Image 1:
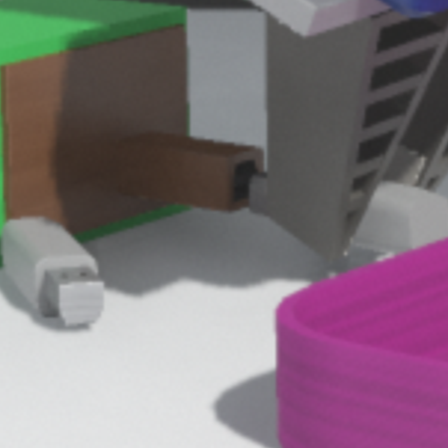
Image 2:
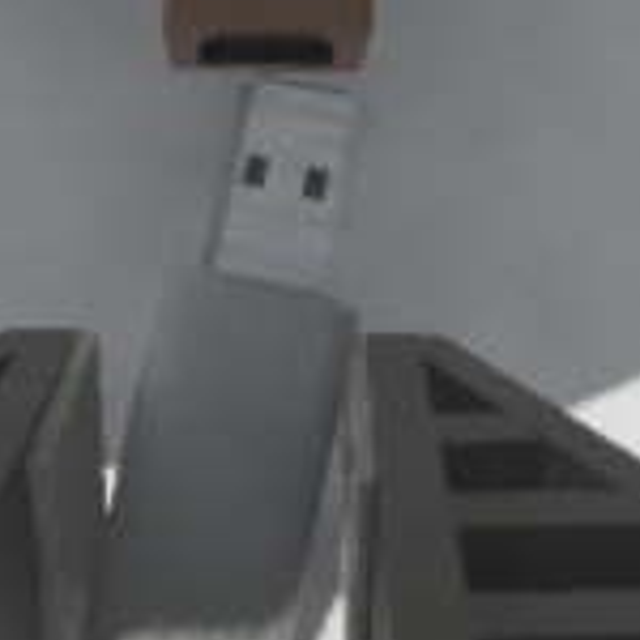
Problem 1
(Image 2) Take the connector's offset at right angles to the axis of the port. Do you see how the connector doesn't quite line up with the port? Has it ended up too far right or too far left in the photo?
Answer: It's ended up too far right.

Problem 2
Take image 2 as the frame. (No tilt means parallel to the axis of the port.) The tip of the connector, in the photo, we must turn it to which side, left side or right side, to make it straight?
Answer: left

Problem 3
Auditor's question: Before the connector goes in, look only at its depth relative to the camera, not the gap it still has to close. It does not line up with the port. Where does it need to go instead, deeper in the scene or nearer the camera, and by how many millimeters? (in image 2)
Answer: Nearer the camera, 2.2 mm

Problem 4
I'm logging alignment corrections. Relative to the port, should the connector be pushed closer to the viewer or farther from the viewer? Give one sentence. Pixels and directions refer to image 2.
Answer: It should be pushed closer to the viewer.
